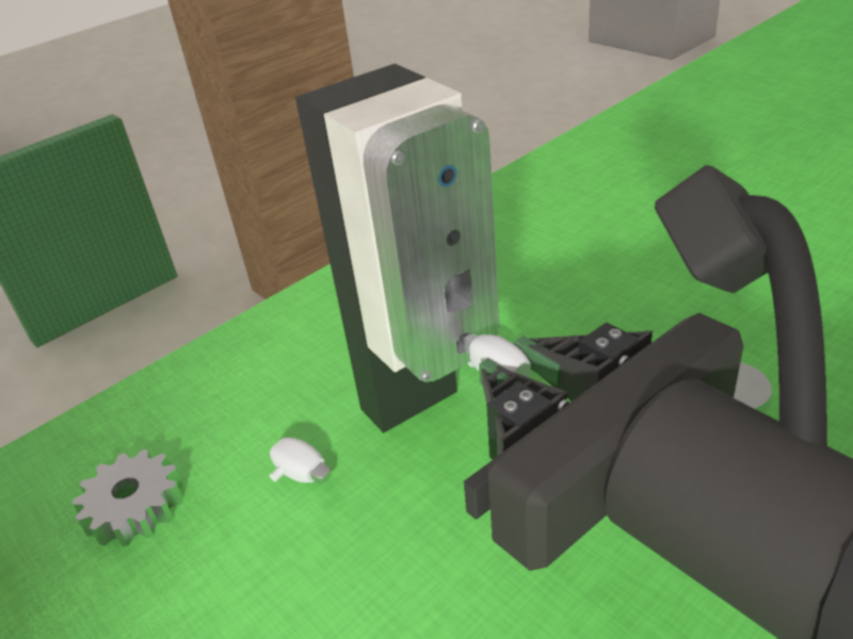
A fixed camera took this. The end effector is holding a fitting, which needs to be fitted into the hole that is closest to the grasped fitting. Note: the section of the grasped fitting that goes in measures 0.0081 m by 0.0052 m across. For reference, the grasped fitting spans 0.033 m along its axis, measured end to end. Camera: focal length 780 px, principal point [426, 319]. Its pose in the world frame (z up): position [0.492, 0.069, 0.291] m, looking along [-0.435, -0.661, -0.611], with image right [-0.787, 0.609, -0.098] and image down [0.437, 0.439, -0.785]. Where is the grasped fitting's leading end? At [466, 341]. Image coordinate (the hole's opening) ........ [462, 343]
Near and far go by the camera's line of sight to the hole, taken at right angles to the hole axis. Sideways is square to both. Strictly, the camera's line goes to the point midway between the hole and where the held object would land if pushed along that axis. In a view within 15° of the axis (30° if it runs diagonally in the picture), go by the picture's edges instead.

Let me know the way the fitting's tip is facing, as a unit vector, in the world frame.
[0.06, -1.00, -0.02]
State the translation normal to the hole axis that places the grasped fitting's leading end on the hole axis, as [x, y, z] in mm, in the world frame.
[1.0, -0.1, -1.6]
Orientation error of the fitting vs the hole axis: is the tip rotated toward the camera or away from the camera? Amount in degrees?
3° toward
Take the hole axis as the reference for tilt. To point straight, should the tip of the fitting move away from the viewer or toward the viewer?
away
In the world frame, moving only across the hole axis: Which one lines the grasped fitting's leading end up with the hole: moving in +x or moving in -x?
+x
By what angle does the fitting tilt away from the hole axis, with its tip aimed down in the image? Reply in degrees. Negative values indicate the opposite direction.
6
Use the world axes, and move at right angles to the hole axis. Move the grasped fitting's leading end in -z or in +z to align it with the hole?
-z
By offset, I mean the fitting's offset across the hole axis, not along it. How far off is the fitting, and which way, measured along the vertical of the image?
1.7 mm toward the top
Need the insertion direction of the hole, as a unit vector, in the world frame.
[-0.05, -1.00, 0.00]
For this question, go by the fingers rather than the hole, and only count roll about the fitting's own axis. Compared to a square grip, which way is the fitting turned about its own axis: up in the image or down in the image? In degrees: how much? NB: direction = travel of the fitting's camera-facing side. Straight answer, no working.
0°
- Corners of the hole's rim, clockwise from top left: [456, 338], [468, 332], [469, 348], [457, 354]
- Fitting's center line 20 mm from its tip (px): [499, 361]
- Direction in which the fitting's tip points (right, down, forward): [-0.65, -0.40, 0.65]
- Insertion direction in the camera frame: [-0.57, -0.46, 0.68]
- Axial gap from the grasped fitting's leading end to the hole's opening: 1.5 mm
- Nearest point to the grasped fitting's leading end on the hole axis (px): [464, 344]
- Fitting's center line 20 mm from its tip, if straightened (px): [495, 364]
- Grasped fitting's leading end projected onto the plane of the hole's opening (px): [464, 339]
